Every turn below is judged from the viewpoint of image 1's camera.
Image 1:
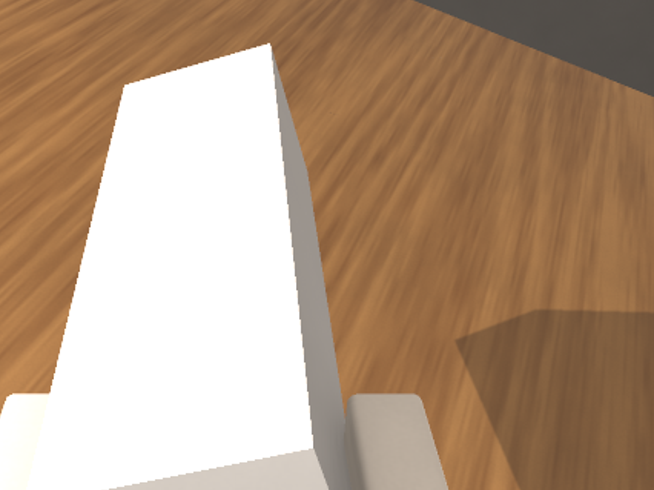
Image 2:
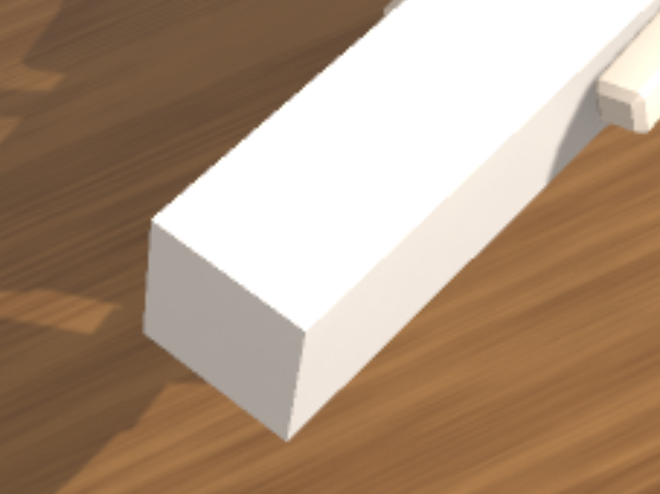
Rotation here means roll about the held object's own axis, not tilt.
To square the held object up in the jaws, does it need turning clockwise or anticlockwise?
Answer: clockwise
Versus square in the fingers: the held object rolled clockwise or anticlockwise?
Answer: anticlockwise
